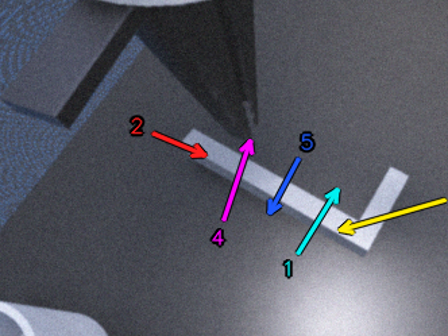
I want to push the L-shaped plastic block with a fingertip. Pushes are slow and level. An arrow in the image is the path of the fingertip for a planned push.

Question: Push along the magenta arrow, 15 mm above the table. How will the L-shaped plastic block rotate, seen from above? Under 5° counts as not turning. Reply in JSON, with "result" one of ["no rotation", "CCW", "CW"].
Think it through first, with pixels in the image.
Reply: The push goes from (223, 219) to (250, 141).
In the image, it goes mostly up.
The center of mass is at (301, 195).
The push's line passes left of the center of mass.
Pushing up, left of the center of mass, turns it clockwise.
Answer: {"result": "CW"}
